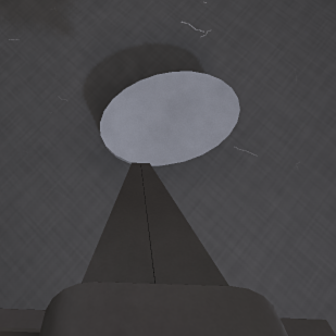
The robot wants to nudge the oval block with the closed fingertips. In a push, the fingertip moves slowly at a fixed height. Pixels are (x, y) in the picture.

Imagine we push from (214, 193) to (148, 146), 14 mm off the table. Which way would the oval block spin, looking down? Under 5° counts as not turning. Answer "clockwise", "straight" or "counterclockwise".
clockwise

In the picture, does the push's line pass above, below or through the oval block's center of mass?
Below it

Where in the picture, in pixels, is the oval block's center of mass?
(166, 120)
